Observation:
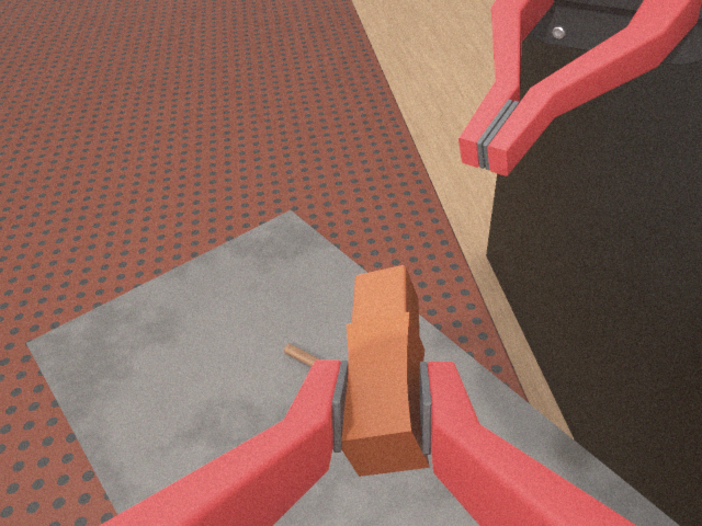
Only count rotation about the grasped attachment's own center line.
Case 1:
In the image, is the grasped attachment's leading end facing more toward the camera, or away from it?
Away

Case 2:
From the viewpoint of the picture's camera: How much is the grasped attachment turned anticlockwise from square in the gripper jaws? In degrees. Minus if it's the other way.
17
